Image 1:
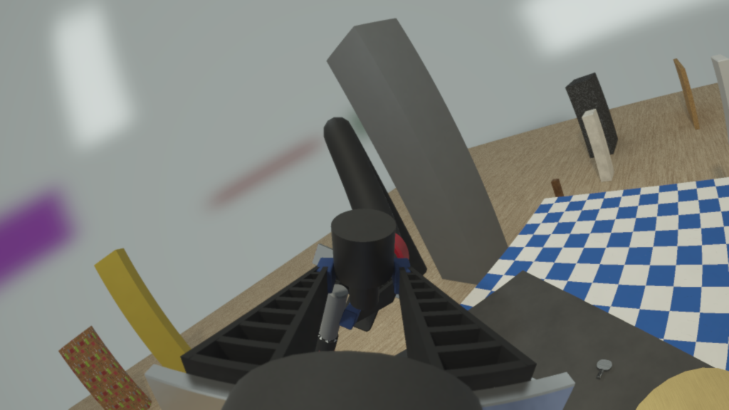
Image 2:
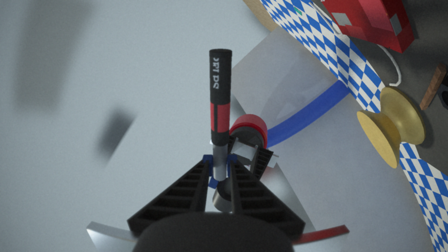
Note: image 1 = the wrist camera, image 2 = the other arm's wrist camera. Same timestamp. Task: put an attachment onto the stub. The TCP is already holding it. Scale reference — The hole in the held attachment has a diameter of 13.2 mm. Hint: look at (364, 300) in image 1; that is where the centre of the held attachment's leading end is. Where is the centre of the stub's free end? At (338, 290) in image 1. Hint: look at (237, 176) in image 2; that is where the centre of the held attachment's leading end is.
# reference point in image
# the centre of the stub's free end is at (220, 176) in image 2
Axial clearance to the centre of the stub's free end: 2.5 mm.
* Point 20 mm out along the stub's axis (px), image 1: (344, 265)
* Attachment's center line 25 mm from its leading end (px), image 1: (363, 268)
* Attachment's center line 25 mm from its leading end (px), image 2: (231, 189)
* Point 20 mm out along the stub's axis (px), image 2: (220, 188)
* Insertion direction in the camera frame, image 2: [0.01, -0.84, -0.54]
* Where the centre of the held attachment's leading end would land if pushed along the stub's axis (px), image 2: (237, 175)
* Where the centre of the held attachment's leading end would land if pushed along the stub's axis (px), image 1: (363, 303)

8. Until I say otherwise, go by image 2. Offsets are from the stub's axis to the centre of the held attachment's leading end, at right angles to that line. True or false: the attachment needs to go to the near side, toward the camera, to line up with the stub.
True

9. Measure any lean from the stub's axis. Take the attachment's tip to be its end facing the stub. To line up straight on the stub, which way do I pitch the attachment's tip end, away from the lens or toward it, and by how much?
Away from the lens, 4°

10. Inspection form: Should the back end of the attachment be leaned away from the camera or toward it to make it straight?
The back end should be leaned 4° toward the camera.

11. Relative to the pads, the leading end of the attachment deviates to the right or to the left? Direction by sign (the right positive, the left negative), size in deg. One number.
0

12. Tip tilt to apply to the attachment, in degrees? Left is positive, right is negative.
+12°

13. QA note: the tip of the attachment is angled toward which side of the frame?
Right

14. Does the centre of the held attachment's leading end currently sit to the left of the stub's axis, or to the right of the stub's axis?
Right

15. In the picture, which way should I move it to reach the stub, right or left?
left

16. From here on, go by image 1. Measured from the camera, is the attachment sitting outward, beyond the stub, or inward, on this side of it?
Inward

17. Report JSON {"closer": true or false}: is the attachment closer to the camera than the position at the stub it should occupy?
{"closer": true}
